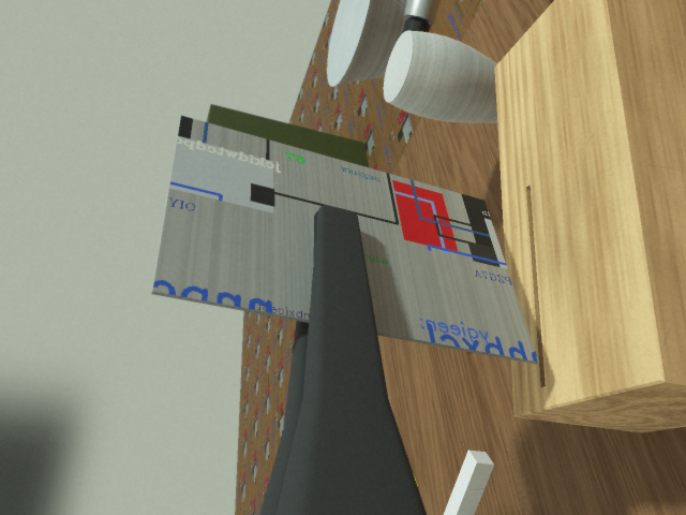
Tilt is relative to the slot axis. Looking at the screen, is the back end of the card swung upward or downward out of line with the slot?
upward
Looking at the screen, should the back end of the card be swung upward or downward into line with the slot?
downward
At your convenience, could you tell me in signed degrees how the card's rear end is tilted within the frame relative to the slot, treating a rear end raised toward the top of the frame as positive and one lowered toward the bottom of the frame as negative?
+2°
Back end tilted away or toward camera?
toward
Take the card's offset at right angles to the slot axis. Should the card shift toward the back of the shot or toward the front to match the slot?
Toward the front
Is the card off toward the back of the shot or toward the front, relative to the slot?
Toward the back
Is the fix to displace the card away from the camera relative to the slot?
No
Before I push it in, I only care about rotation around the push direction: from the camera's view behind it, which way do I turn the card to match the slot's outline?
Clockwise
